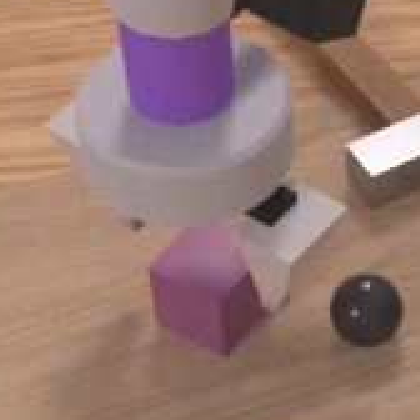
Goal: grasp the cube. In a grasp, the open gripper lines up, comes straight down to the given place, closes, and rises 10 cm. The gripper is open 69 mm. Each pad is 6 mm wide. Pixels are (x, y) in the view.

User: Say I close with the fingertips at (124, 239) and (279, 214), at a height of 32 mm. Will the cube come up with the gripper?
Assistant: No
